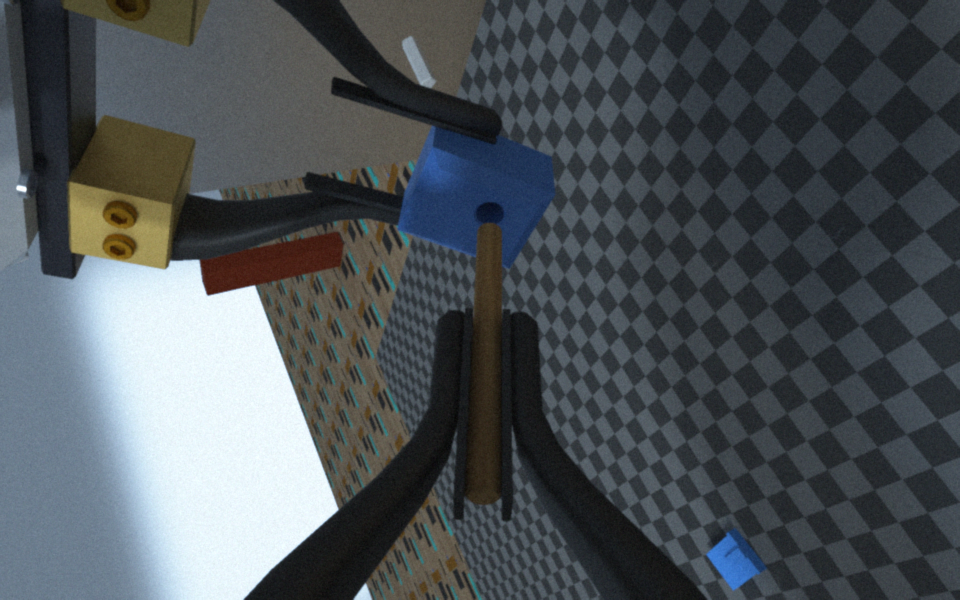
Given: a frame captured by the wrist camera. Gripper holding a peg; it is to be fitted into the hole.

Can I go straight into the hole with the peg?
Yes. It's lined up and straight, so guide it straight in.
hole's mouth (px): (490, 215)
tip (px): (489, 231)
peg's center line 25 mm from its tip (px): (487, 329)
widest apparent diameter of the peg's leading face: 25 px
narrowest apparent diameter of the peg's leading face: 20 px
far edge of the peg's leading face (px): (489, 241)
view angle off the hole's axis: 36°
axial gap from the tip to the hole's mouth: 5.1 mm
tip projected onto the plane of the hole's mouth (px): (490, 215)
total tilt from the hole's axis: 0°
